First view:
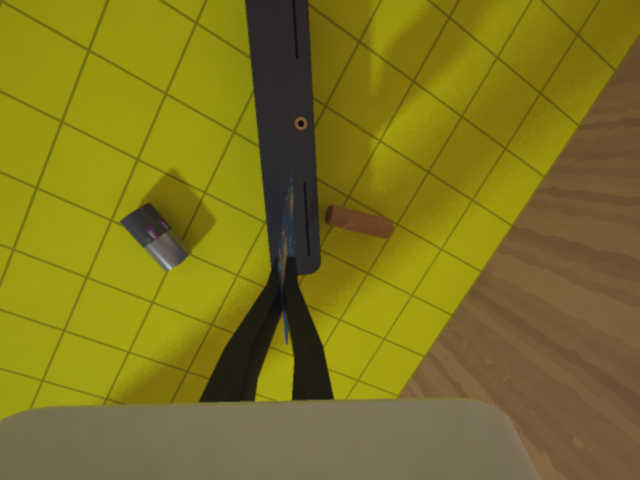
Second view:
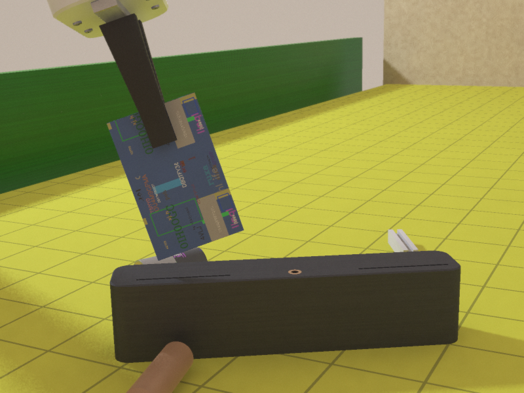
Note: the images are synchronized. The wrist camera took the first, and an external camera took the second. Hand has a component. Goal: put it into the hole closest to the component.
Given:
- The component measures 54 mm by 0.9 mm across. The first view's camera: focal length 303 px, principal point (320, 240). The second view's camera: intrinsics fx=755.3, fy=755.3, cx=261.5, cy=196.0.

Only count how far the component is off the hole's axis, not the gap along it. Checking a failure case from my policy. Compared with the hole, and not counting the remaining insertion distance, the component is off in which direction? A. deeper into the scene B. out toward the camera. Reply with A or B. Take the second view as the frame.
A
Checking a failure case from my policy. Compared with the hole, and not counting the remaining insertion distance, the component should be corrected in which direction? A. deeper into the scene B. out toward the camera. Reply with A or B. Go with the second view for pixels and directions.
B
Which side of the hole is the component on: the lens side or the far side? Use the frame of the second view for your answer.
the far side
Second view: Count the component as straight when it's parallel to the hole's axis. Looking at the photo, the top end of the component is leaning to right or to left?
left
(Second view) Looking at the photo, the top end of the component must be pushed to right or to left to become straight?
right
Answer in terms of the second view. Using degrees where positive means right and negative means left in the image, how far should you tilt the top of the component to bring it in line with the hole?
17°
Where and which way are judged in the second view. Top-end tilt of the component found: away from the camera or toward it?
The top end is tilted 9° away from the camera.
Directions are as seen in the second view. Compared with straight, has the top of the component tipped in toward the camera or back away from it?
It has tipped 9 degrees back away from the camera.
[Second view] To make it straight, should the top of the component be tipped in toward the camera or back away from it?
It should be tipped 9 degrees in toward the camera.
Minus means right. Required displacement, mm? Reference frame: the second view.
11 mm
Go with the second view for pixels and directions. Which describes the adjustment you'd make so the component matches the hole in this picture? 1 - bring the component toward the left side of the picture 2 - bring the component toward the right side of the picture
1
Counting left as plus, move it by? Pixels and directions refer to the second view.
11 mm
